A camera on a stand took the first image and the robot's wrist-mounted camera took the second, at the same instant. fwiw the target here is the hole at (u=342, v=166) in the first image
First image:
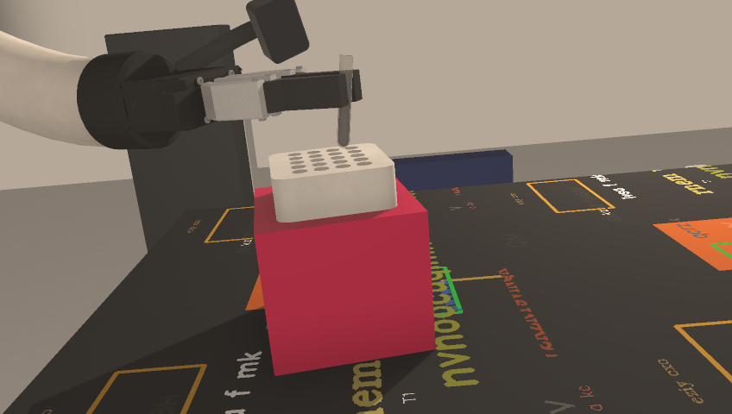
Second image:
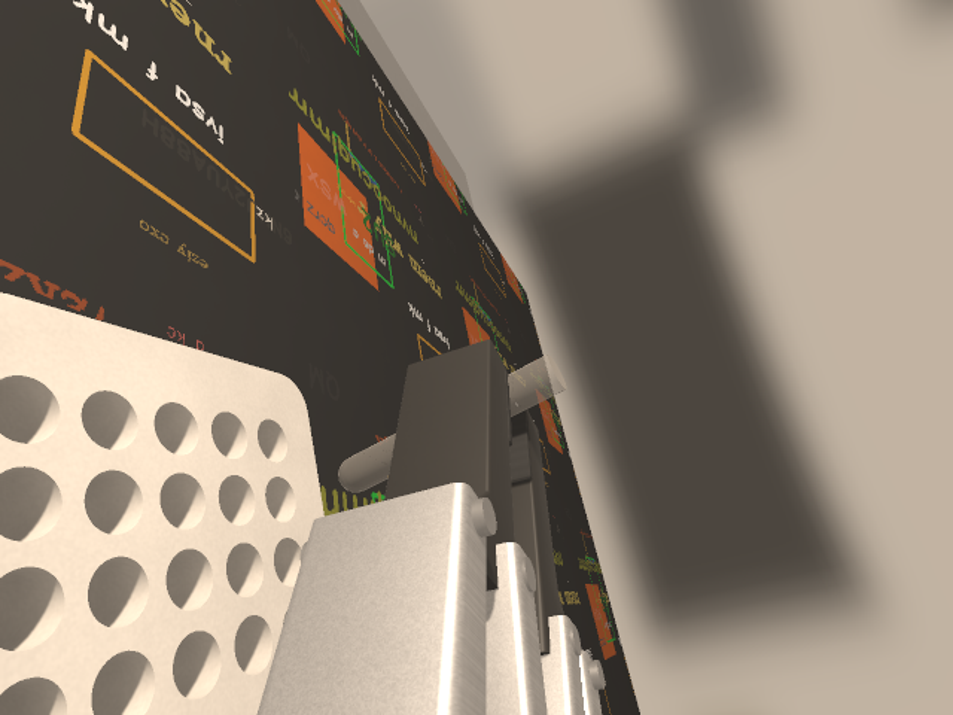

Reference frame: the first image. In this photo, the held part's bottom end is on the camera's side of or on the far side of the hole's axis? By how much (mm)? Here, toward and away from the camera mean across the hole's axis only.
5.5 mm to the camera's side
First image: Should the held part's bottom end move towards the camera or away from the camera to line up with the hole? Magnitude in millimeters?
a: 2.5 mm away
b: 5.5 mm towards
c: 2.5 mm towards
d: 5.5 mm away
d
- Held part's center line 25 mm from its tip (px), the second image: (433, 434)
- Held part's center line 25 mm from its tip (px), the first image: (344, 106)
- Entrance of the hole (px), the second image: (280, 499)
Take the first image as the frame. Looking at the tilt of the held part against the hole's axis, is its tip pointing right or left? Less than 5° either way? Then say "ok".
Left
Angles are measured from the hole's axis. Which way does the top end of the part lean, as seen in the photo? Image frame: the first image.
Right
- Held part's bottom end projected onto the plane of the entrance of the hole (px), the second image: (296, 495)
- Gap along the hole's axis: 12.8 mm
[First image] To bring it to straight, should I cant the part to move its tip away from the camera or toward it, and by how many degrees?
Tip away from the camera, 4°
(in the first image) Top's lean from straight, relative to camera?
4° away from the camera.
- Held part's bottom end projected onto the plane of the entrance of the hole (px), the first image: (345, 168)
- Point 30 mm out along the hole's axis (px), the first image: (338, 118)
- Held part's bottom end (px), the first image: (343, 147)
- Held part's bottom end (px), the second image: (342, 481)
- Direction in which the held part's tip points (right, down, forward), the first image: [-0.04, 0.98, 0.22]
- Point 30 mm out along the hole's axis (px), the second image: (397, 462)
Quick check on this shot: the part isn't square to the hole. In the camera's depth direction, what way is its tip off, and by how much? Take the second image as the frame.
Away from the camera, 2°
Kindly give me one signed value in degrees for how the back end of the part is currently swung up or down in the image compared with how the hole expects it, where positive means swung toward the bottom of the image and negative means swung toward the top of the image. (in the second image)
-8°
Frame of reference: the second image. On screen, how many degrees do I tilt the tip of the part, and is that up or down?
8°, up
